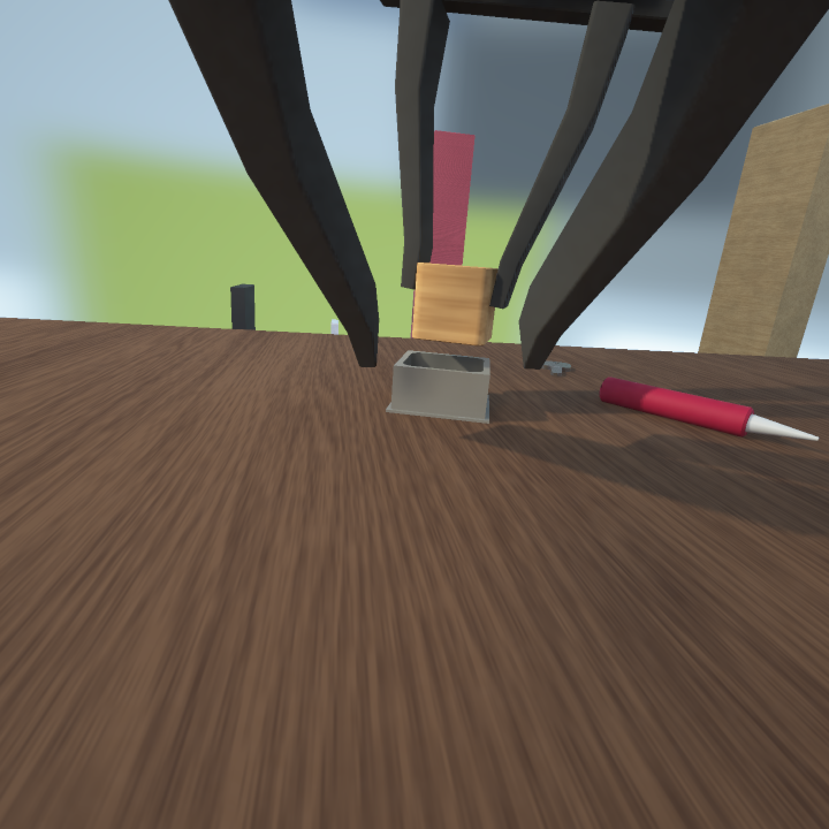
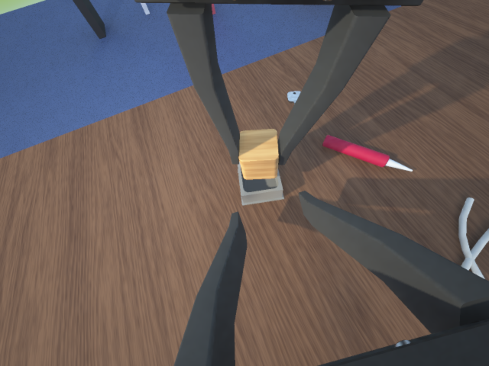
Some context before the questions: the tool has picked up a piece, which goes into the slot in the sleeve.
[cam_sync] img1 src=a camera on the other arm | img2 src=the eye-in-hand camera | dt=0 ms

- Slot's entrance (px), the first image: [445, 361]
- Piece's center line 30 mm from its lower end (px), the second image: [258, 146]
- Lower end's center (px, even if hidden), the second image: [259, 164]
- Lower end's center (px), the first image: [453, 338]
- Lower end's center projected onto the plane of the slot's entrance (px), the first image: [451, 360]
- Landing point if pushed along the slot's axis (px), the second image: [260, 170]
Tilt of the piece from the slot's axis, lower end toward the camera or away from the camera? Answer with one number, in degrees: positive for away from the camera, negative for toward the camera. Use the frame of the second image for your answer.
0
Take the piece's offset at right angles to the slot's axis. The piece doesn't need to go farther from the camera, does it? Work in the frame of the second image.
No, it doesn't.
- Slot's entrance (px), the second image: [258, 174]
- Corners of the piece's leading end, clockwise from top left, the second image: [244, 152], [275, 150], [277, 178], [243, 179]
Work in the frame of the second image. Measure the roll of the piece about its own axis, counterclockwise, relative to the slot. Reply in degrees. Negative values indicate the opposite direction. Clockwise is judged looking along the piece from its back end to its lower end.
-8
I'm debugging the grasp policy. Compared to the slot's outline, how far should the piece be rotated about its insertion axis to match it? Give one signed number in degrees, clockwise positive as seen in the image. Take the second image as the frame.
-8°
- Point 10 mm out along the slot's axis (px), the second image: [258, 170]
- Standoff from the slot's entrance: 10.6 mm
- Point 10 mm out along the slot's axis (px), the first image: [447, 340]
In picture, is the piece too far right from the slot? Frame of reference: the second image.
Yes
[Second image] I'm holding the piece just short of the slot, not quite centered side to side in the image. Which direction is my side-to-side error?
Rightward.
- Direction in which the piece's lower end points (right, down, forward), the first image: [-0.07, 0.95, 0.29]
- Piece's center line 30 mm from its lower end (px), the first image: [459, 272]
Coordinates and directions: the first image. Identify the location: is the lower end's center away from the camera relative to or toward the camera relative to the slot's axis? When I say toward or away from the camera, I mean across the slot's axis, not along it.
Away
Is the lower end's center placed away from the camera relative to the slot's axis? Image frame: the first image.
Yes
